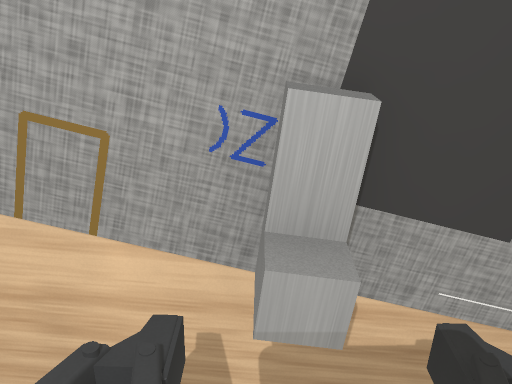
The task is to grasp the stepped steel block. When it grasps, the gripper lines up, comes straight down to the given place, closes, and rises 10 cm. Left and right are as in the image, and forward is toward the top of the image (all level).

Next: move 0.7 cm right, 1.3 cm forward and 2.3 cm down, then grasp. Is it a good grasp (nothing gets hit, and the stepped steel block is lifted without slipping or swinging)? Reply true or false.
true

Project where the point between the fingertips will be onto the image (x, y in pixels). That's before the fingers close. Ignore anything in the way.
(322, 266)

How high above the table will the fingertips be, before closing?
1.6 cm

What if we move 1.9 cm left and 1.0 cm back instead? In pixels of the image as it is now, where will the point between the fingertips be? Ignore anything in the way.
(246, 364)

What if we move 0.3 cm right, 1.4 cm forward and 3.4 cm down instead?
(308, 249)

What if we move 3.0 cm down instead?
(300, 286)

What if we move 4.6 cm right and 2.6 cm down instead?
(426, 293)
